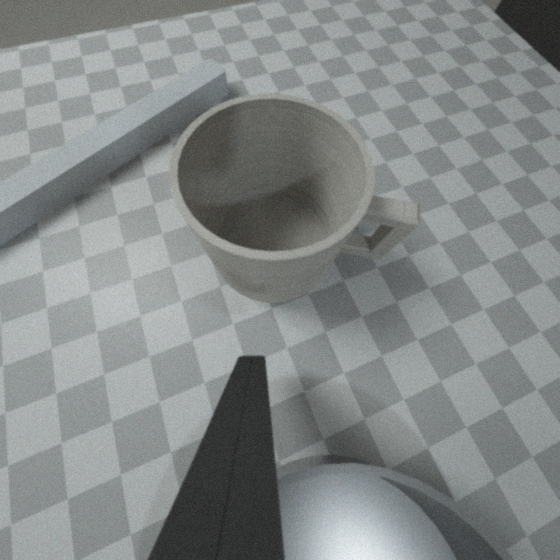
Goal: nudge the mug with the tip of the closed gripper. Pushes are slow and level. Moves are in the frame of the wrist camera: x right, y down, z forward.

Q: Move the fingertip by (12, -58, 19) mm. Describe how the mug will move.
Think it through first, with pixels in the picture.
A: The push goes from (252, 358) to (276, 248).
In the picture, it goes mostly up.
The center of mass is at (281, 223).
The push's line passes through the center of mass.
Pushing up, through the center of mass, slides it with almost no turn.
Answer: It slides along with almost no turn.
